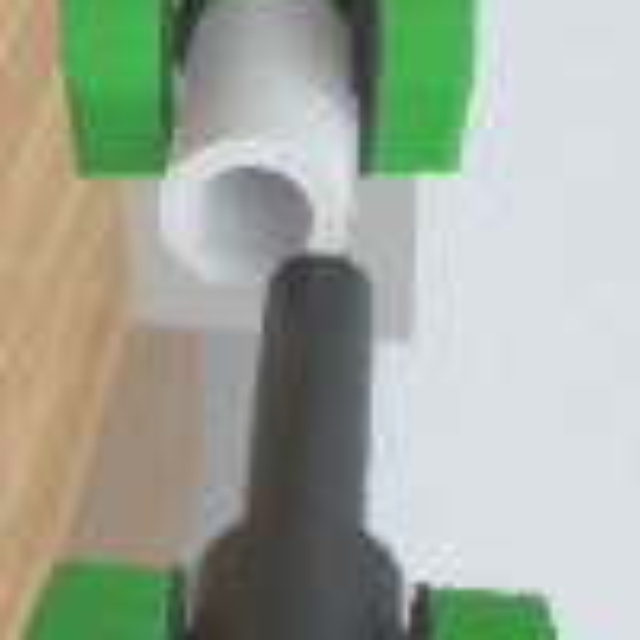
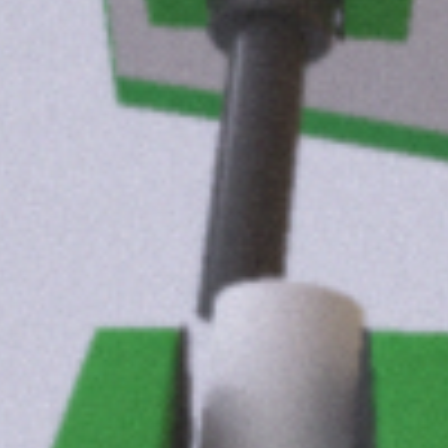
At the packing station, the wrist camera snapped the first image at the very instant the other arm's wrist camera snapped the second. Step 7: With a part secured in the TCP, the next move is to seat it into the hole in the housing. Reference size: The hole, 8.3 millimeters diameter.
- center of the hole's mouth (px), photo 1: (252, 217)
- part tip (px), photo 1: (319, 297)
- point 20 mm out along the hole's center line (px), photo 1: (230, 407)
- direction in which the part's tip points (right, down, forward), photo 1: [0.06, -0.71, 0.70]
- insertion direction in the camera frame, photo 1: [0.07, -0.73, 0.68]
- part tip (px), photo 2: (238, 316)
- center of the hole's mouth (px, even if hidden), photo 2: (290, 310)
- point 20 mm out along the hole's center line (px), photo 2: (311, 103)
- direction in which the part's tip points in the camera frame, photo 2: [-0.10, 0.95, -0.28]
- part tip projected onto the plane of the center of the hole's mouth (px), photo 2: (236, 329)
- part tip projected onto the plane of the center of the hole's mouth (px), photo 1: (320, 286)
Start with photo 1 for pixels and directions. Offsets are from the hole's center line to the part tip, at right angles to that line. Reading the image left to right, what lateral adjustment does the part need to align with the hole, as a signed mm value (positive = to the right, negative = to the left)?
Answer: -5.0 mm
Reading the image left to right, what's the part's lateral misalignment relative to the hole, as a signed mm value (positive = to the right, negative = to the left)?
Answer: +5.0 mm
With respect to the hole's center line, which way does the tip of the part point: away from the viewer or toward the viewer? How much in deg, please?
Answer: 1° away
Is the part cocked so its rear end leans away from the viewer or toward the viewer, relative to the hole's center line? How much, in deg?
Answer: 1° toward
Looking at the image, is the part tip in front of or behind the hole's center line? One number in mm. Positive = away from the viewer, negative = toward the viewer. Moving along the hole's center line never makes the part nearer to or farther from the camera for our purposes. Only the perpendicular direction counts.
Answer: +5.3
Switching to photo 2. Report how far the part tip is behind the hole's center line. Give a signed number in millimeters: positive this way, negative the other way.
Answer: +5.8
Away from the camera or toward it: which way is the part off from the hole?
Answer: away
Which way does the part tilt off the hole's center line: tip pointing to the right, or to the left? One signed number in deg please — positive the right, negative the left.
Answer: 0
